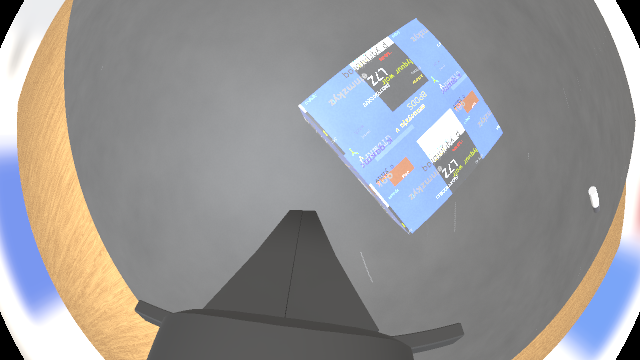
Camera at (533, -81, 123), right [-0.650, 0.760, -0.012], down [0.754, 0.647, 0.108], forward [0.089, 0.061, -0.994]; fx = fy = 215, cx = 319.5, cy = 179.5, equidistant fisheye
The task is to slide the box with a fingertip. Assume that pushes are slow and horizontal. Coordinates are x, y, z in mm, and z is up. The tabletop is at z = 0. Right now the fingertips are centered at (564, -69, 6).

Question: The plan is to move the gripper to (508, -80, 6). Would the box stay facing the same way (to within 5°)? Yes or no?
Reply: No

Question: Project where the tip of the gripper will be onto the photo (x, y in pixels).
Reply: (354, 123)

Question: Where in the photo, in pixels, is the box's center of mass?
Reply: (407, 121)
